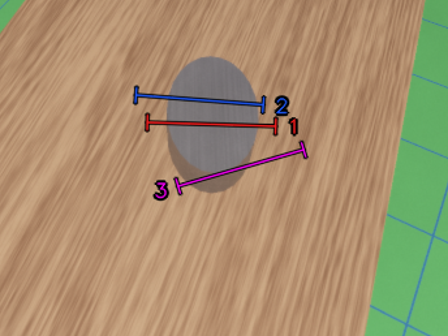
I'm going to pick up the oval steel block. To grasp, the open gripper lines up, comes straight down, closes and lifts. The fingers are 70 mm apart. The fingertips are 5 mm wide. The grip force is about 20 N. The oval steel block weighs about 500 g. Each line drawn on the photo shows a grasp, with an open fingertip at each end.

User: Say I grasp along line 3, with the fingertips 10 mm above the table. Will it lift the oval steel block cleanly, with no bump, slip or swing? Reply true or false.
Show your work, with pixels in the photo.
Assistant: Open fingertips: (178, 186) and (303, 149)
Way in: clear.
The fingers overlap it by 13 mm from their tips.
They meet a corner or a slope.
That's too steep for friction to hold.
Answer: false
